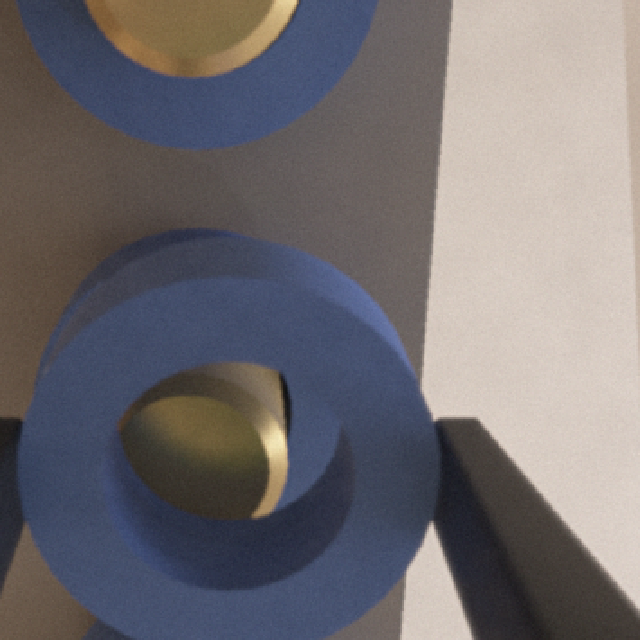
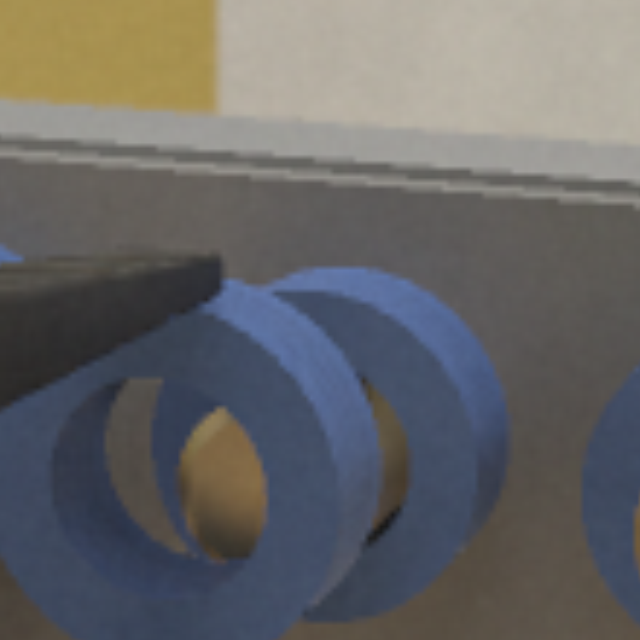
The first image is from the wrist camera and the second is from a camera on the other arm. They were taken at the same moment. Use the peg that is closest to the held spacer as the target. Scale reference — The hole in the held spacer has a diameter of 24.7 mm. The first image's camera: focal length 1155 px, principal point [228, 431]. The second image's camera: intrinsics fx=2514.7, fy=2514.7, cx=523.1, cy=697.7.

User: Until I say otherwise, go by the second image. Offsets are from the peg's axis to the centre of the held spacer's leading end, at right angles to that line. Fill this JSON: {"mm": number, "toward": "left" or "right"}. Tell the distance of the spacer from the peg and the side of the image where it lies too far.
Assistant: {"mm": 6.3, "toward": "left"}
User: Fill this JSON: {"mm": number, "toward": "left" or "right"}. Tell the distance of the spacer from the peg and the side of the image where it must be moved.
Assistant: {"mm": 6.3, "toward": "right"}
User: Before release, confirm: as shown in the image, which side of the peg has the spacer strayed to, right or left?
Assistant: Left
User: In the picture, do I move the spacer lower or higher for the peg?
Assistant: Move it lower in the picture.
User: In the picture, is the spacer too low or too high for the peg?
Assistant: It's too high in the picture.
